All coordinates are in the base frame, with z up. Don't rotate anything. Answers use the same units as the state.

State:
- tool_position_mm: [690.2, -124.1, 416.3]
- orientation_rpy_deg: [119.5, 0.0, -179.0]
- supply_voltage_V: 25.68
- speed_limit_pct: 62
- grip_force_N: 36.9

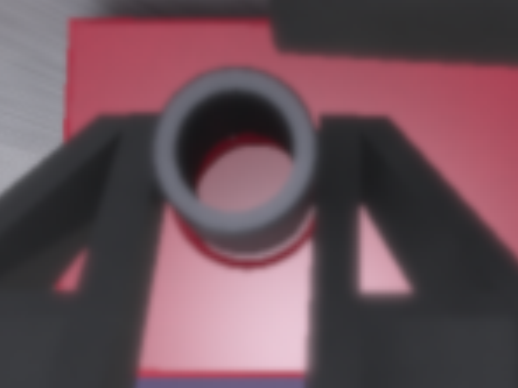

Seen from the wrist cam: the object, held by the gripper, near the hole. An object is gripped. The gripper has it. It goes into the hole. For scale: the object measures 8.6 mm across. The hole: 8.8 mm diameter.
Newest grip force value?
36.9 N
